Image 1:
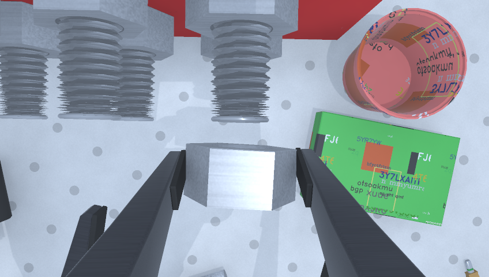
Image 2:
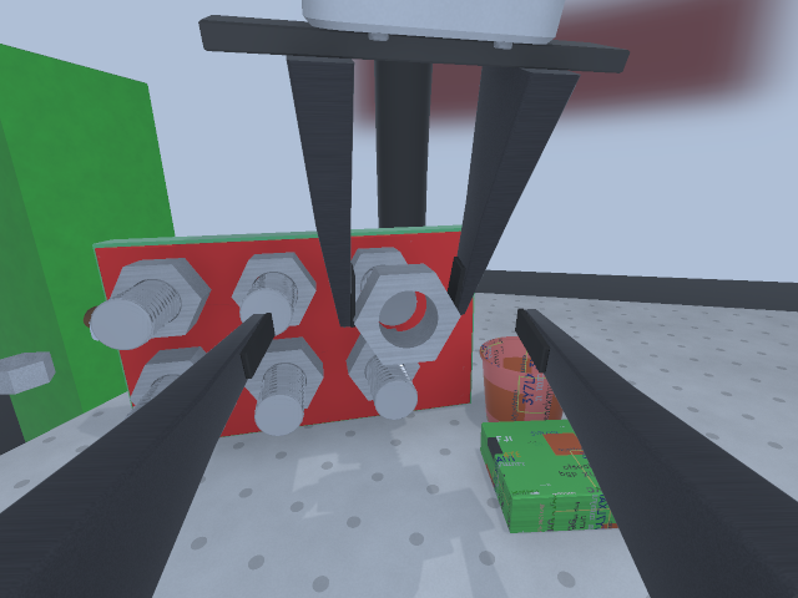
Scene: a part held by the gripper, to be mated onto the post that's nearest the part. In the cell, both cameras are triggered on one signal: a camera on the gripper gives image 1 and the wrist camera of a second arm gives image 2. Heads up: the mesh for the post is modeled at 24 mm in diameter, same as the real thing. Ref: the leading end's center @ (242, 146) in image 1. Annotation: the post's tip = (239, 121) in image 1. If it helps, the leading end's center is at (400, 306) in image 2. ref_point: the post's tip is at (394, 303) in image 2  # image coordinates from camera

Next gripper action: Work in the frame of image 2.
Swing the part's tail end 2.2° right, pivoting on its leading end. Move the part 1.0 mm left and 1.5 mm down in the image. Then push it straight on.

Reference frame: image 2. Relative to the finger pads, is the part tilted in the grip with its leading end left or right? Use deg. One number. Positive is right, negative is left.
4.2

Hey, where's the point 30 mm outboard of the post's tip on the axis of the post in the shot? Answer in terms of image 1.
(238, 196)

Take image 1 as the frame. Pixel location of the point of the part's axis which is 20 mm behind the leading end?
(239, 196)

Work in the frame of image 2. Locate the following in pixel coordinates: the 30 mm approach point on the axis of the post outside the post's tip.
(408, 323)

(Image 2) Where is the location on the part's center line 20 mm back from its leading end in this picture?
(408, 319)

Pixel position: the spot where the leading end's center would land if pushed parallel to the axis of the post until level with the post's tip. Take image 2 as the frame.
(396, 300)

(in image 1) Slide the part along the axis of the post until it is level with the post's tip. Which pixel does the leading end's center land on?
(242, 121)

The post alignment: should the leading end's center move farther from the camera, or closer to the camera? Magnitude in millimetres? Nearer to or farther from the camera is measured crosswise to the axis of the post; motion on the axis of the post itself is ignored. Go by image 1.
farther, 1.5 mm

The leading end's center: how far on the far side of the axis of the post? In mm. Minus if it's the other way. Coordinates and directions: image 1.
-1.5
